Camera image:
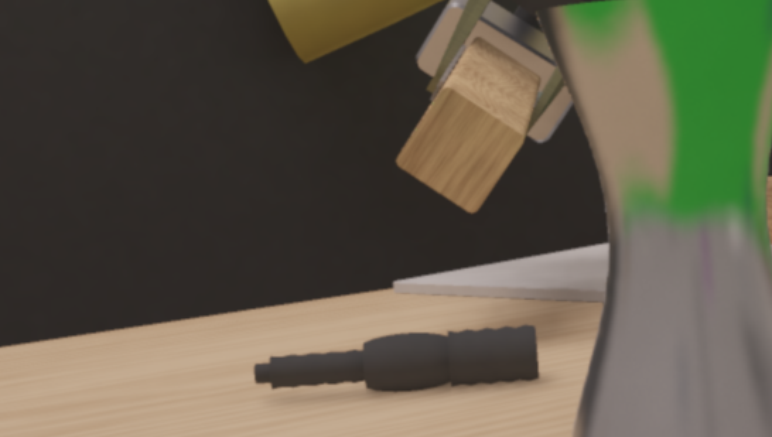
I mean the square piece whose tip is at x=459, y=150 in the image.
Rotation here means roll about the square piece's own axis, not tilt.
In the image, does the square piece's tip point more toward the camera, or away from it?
Toward
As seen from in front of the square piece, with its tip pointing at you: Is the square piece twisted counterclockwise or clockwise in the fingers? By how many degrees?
2 degrees clockwise
